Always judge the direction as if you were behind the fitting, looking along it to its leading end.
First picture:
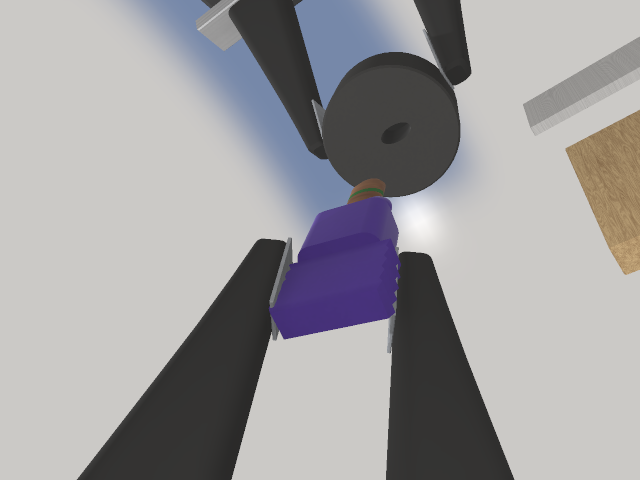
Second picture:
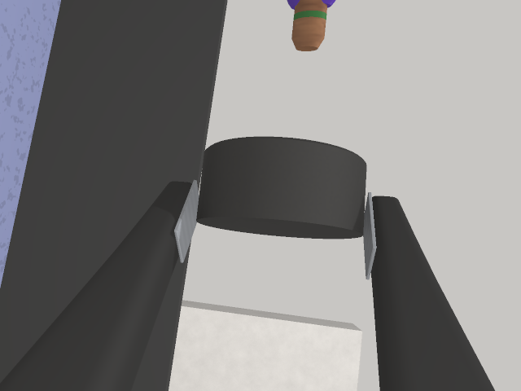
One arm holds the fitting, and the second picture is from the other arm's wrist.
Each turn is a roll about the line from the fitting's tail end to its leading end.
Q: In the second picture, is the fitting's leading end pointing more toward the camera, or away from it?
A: Toward

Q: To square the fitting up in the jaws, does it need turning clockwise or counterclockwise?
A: Clockwise
